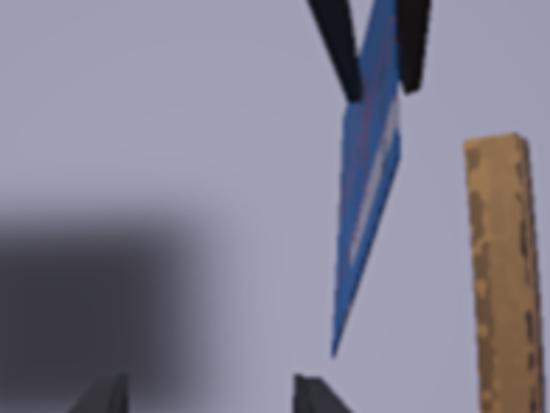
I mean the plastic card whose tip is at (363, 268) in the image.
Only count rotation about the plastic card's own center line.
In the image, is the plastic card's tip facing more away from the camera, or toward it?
Toward
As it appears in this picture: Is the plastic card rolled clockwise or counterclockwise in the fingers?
Clockwise
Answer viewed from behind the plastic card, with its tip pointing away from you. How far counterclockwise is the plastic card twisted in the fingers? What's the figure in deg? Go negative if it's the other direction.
19
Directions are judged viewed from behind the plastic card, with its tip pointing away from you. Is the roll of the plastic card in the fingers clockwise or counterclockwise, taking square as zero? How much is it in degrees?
Counterclockwise, 19°
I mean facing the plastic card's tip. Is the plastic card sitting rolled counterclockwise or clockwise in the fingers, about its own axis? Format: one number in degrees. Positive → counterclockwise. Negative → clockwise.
-19
